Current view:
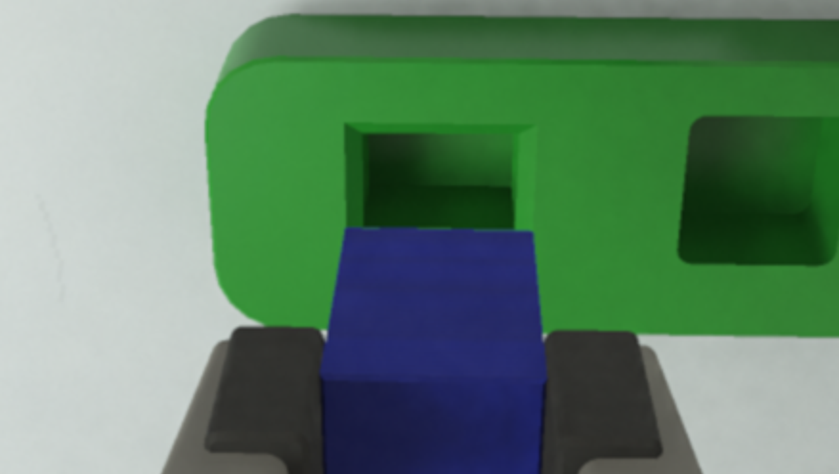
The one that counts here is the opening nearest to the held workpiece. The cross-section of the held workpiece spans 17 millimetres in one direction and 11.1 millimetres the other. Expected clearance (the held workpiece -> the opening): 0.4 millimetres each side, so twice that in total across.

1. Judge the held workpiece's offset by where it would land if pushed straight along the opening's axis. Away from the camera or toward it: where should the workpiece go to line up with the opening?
Away from it
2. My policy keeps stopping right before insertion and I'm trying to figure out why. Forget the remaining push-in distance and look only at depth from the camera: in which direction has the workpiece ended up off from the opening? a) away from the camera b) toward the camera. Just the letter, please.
b
